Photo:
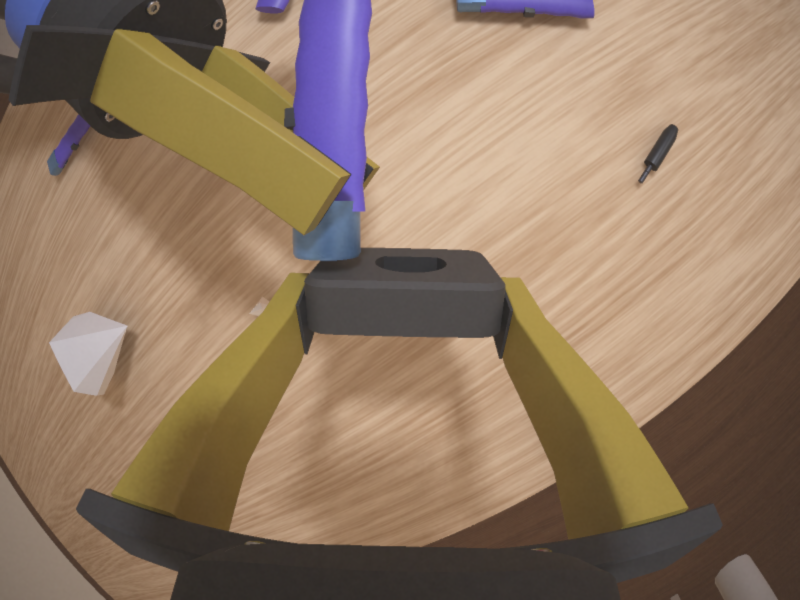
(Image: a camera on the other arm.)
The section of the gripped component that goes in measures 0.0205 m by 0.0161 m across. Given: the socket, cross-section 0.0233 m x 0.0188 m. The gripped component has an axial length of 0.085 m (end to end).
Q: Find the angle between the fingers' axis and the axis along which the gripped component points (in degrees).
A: 53 deg
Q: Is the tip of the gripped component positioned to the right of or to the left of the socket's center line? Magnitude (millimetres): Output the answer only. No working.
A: Left, 26.4 mm
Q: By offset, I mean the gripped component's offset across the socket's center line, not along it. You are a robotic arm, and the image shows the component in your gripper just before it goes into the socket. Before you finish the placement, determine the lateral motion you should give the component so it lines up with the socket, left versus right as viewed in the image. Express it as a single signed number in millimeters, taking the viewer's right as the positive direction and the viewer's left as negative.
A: +26.4 mm
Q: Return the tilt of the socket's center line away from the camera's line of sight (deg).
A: 75 deg
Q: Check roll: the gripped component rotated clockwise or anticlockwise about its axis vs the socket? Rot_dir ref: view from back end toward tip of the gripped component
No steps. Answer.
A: Clockwise
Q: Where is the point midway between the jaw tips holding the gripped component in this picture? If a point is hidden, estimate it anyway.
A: (345,196)
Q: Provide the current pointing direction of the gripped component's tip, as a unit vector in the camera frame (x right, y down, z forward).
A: [-0.02, 0.97, 0.26]
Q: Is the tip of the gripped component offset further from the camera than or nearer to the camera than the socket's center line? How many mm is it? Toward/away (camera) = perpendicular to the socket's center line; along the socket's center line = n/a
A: Nearer, 5.7 mm
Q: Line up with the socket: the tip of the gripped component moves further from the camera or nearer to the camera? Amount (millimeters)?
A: Further, 5.7 mm
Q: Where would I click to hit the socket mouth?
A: (410,262)
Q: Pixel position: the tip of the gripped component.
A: (326,255)
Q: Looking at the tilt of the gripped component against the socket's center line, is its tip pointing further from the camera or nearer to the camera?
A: Nearer
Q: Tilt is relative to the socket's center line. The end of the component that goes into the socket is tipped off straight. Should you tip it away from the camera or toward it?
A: away
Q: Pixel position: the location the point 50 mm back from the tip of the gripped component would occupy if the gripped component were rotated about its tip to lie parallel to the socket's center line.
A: (324,89)
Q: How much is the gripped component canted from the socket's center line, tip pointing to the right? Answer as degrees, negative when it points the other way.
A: -1
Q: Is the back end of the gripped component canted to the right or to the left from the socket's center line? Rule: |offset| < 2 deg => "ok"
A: ok
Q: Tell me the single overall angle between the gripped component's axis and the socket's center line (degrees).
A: 6 deg
